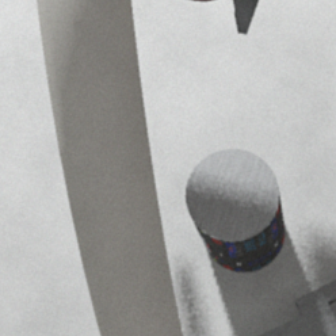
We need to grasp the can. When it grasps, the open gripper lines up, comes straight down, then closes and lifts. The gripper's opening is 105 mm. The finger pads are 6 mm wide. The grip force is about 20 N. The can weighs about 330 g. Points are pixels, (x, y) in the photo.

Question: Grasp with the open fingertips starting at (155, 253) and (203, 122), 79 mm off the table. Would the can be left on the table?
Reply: Yes.
